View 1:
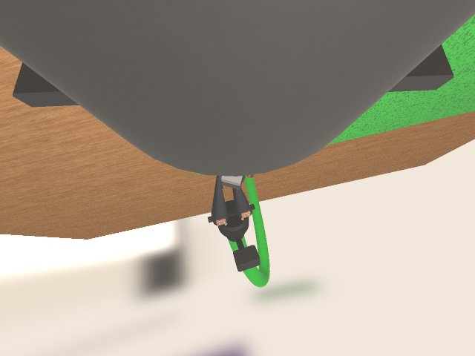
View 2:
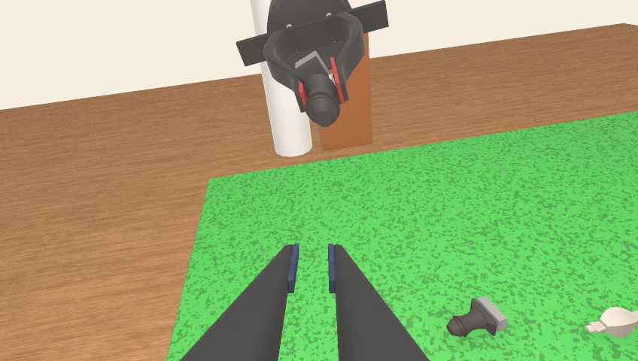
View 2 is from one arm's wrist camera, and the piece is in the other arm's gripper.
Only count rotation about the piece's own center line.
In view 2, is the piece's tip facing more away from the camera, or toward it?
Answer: toward

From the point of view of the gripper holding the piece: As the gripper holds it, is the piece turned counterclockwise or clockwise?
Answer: clockwise
